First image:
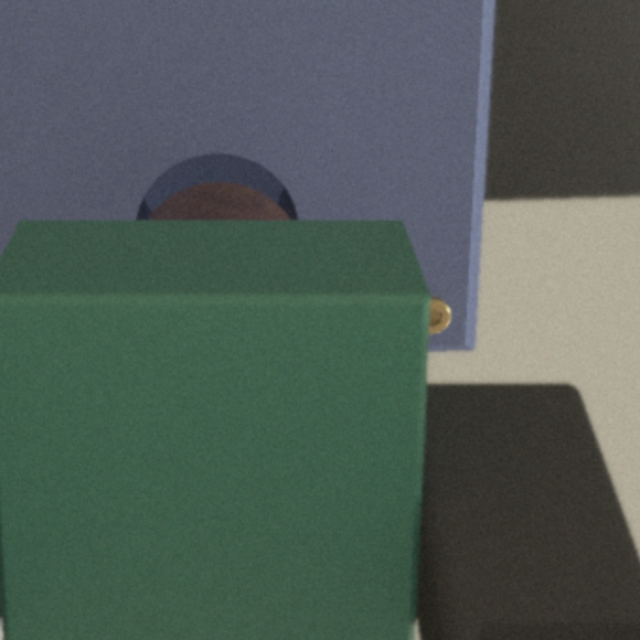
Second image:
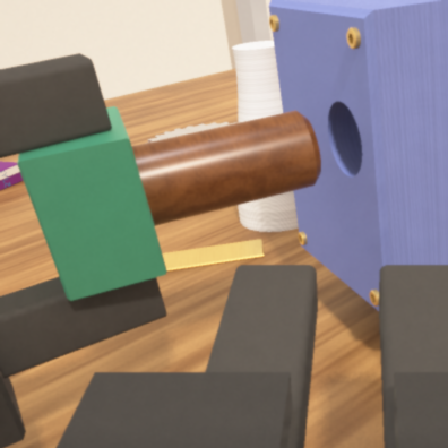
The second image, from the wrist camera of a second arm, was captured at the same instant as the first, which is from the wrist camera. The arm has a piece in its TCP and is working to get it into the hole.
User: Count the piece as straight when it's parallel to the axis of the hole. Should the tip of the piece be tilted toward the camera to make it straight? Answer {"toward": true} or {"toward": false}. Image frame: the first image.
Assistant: {"toward": true}
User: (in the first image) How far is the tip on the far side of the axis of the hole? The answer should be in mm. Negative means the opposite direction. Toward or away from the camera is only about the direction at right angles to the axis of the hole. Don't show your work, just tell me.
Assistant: 0
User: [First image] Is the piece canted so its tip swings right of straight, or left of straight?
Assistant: Right
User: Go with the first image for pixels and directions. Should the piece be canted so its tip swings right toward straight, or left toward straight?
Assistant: Left
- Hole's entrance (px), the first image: (217, 232)
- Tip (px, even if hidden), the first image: (219, 261)
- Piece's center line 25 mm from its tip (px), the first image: (215, 341)
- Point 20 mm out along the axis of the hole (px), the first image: (223, 306)
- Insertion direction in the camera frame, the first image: [-0.04, -0.45, 0.89]
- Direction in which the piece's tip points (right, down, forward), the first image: [0.00, -0.36, 0.93]
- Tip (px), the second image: (310, 147)
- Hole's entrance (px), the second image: (344, 139)
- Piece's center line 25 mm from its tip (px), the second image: (202, 172)
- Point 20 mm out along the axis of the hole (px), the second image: (264, 157)
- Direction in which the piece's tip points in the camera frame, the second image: [0.92, -0.27, 0.28]
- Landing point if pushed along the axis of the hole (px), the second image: (344, 139)
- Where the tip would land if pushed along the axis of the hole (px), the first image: (217, 231)
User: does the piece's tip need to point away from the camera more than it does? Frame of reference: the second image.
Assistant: yes
